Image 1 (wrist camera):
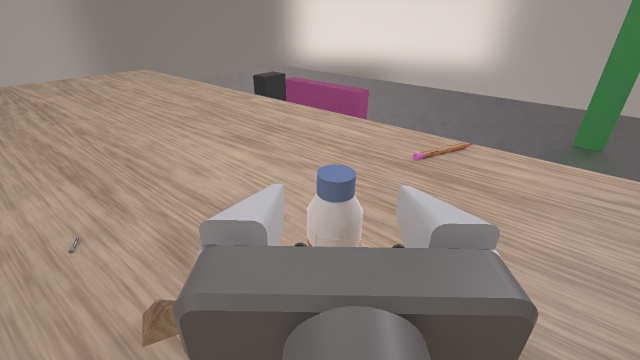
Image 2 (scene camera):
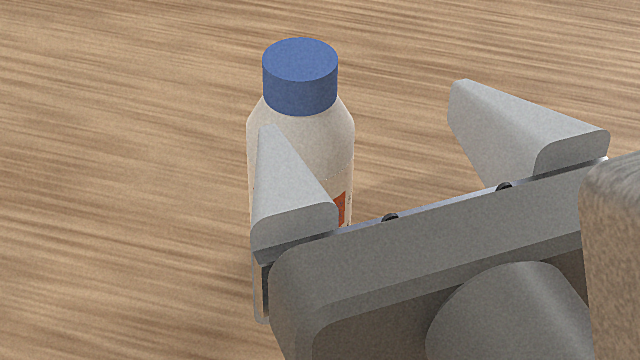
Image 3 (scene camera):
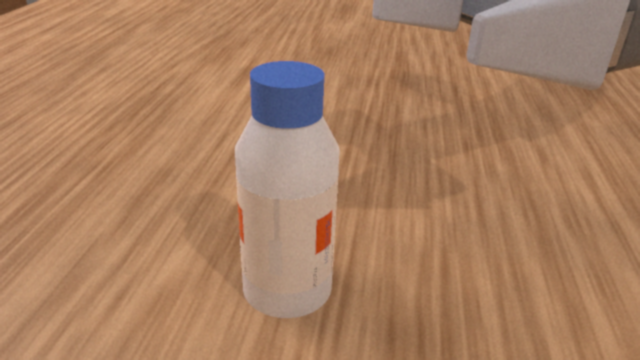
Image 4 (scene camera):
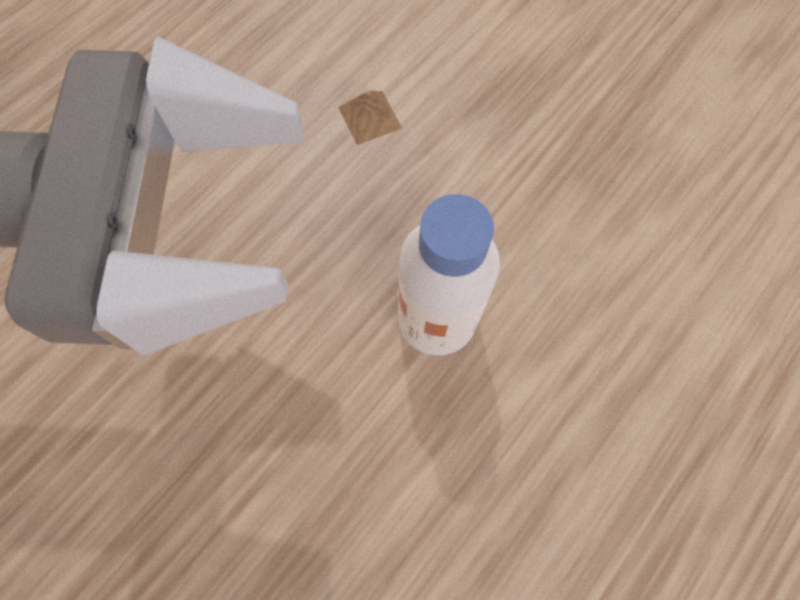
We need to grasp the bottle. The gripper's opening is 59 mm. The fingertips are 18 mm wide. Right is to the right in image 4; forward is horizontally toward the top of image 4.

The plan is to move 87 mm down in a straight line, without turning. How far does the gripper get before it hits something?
All the way
